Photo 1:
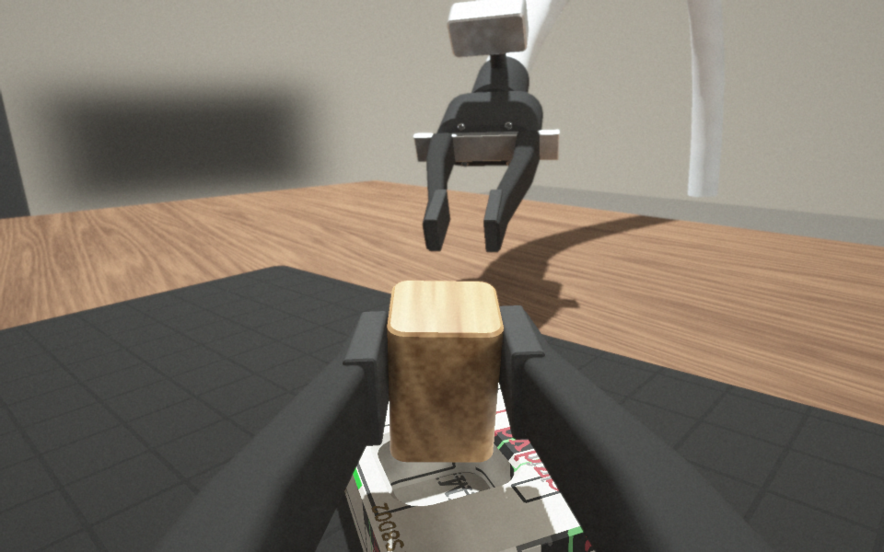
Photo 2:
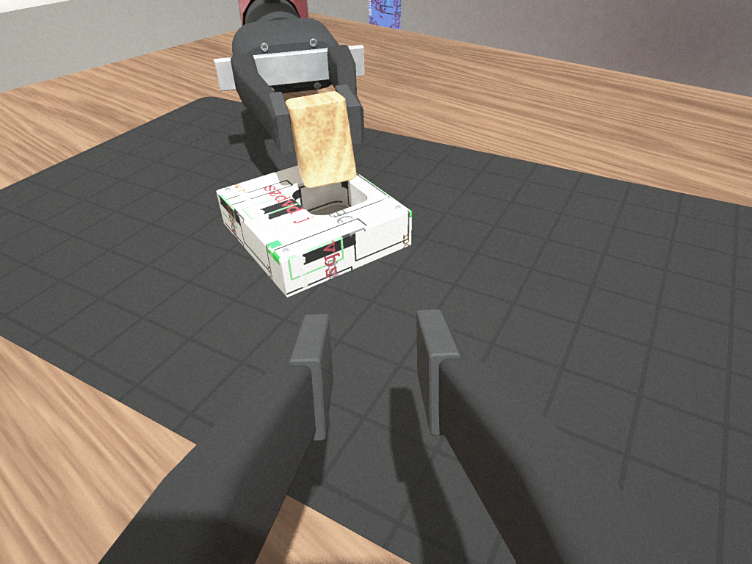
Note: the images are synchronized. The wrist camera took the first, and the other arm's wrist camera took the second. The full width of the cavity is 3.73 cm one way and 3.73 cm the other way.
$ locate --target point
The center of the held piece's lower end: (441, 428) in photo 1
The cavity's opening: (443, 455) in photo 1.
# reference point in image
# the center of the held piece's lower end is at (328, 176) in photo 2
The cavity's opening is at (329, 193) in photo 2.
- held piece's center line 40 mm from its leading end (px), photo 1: (444, 315)
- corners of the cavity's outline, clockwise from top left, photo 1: (371, 438), (474, 415), (524, 474), (403, 507)
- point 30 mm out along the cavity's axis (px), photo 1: (439, 367)
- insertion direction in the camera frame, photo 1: [0.04, 0.96, 0.27]
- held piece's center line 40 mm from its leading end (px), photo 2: (315, 105)
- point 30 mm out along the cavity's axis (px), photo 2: (325, 145)
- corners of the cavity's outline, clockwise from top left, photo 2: (286, 190), (339, 172), (373, 196), (317, 217)
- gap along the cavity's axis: 10 mm
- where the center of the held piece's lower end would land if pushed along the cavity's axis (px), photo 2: (329, 192)
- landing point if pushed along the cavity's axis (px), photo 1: (442, 457)
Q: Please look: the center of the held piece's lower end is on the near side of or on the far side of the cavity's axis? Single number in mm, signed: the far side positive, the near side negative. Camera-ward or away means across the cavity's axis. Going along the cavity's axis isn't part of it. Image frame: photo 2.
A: 1
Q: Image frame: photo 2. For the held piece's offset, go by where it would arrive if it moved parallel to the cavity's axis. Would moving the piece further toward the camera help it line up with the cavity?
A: Yes
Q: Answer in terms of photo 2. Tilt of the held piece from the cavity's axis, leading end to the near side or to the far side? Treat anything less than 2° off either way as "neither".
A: near side
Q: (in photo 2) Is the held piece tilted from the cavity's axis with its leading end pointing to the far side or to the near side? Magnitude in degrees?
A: near side, 10°
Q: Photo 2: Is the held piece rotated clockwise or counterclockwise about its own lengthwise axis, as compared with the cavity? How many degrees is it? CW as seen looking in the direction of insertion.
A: clockwise, 19°
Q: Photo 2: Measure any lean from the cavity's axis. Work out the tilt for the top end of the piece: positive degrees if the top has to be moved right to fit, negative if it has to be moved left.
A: +5°
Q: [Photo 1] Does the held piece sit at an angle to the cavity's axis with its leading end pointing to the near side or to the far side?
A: far side
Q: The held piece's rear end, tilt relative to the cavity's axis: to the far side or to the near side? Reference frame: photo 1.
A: near side
